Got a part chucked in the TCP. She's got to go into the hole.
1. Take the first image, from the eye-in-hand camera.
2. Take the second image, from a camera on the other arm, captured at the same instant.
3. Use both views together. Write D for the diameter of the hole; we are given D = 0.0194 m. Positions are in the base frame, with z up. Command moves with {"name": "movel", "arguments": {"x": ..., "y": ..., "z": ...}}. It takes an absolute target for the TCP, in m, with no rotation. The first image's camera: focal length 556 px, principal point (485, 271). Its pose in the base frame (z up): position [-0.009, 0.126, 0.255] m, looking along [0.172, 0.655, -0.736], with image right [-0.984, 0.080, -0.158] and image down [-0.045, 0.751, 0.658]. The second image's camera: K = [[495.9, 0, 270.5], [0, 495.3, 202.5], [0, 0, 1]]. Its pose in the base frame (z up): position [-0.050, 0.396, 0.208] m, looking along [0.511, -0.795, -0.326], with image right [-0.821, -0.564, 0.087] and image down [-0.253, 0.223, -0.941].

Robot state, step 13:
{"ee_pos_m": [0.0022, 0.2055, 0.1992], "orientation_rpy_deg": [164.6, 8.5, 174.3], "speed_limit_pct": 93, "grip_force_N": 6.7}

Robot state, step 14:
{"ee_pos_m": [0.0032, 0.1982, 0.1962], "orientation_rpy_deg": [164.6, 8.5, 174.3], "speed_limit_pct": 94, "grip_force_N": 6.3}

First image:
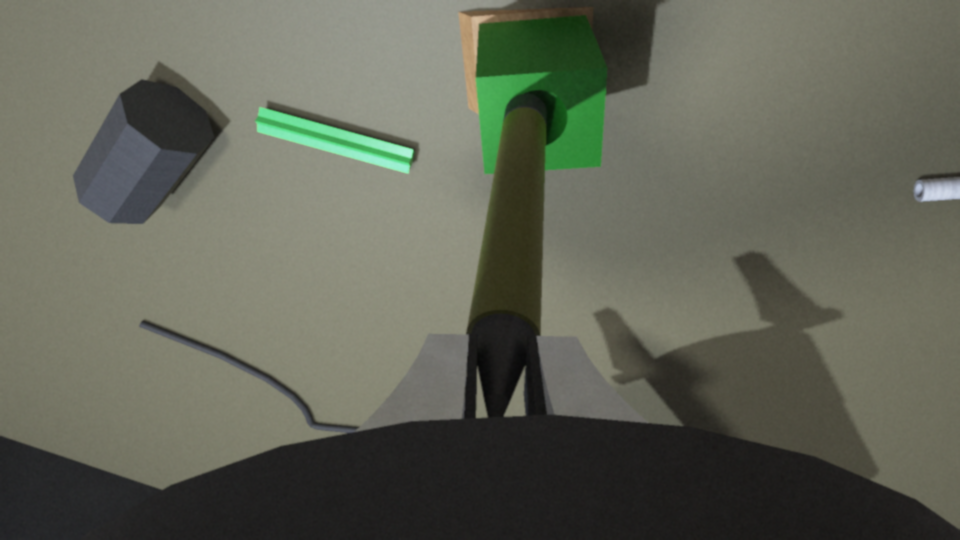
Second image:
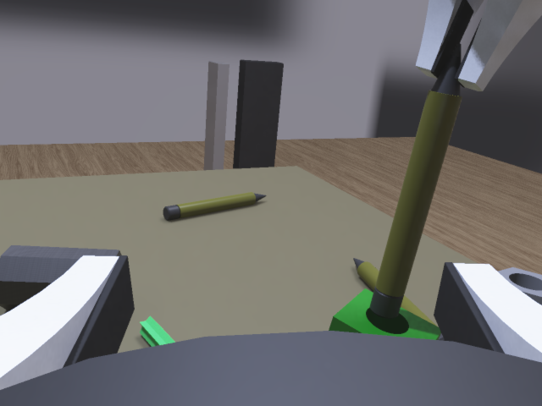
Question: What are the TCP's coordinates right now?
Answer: [0.0032, 0.1982, 0.1962]
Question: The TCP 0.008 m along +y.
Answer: {"name": "movel", "arguments": {"x": 0.0032, "y": 0.2062, "z": 0.1962}}
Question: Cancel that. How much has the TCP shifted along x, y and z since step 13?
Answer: [0.0010, -0.0073, -0.0030]
